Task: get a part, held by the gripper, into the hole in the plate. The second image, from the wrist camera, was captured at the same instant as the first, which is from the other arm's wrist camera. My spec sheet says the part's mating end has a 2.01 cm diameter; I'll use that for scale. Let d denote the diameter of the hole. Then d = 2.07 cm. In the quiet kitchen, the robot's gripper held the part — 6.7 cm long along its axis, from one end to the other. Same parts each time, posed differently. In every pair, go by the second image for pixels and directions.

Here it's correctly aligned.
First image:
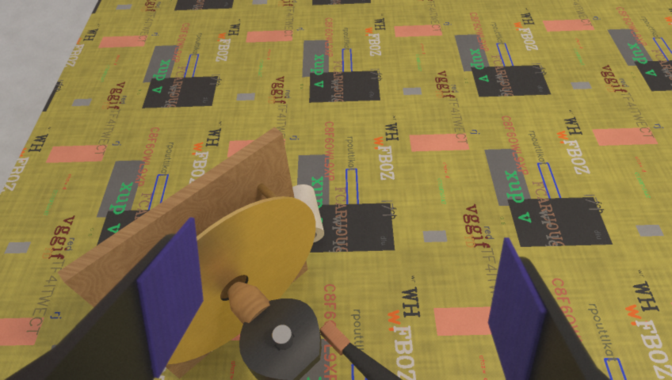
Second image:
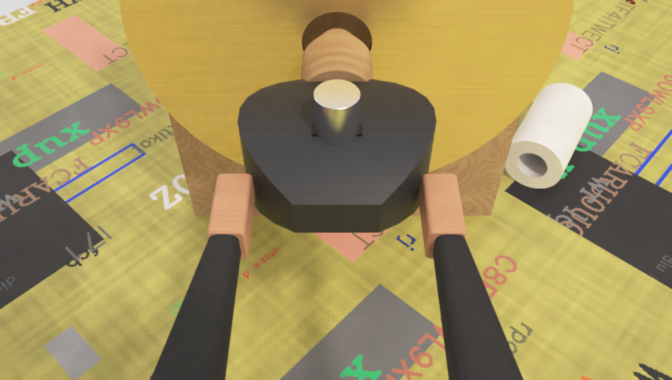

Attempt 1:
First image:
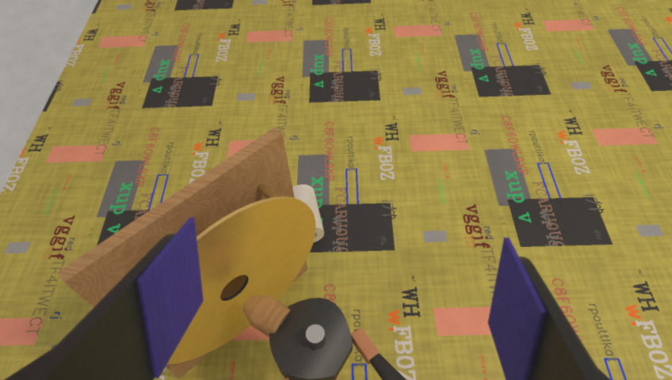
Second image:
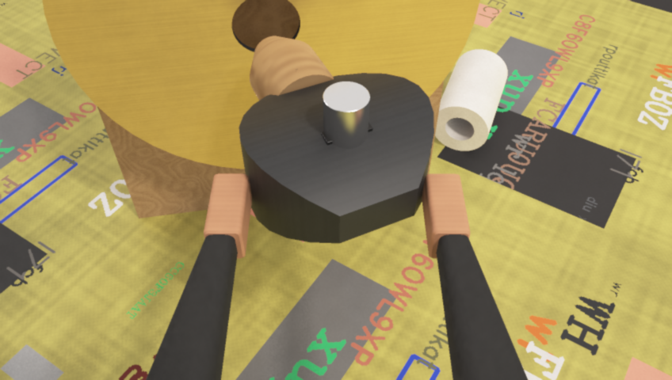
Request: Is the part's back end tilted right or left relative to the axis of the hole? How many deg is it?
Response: Right, 15°

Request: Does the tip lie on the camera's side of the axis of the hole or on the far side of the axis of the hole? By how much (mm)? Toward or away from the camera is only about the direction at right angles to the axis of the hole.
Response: 0.0 mm

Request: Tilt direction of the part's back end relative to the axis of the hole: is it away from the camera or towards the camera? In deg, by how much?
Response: Away, 1°
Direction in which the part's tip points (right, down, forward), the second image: [-0.42, -0.68, 0.60]
